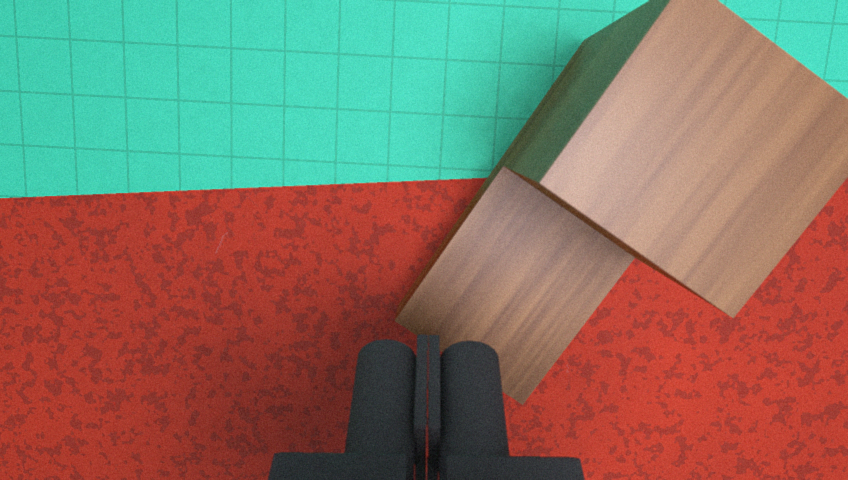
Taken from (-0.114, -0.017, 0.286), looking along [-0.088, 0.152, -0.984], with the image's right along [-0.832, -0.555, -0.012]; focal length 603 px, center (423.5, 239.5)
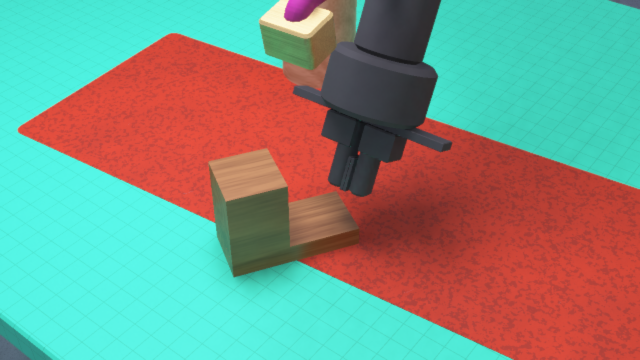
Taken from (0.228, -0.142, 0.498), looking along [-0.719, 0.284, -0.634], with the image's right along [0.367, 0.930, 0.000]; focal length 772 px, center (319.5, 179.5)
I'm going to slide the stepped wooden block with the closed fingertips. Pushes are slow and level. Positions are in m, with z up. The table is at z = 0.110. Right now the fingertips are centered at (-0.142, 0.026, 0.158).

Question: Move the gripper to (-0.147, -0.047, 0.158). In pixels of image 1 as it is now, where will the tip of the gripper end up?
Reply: (642, 101)

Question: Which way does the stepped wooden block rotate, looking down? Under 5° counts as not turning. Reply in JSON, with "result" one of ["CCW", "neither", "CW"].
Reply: {"result": "CW"}
